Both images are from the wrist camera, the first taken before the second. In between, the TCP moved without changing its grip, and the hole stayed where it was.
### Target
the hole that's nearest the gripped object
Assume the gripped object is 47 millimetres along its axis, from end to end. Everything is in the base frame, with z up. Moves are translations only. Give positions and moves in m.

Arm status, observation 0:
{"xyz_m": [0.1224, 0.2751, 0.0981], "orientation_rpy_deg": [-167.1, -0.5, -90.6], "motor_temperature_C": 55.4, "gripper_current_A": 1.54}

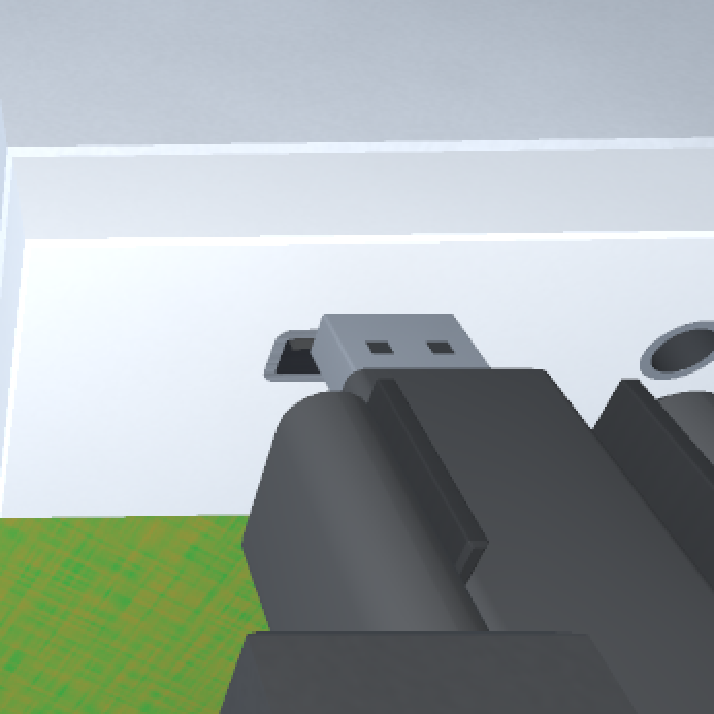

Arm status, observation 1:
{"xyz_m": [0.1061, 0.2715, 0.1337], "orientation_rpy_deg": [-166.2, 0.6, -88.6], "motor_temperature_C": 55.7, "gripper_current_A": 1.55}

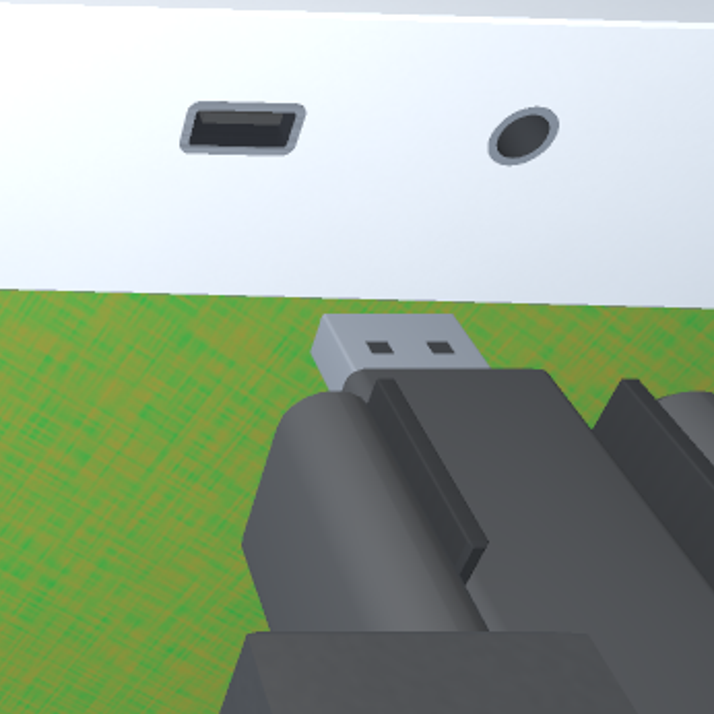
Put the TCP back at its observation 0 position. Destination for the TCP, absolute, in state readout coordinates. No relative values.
[0.1224, 0.2751, 0.0981]
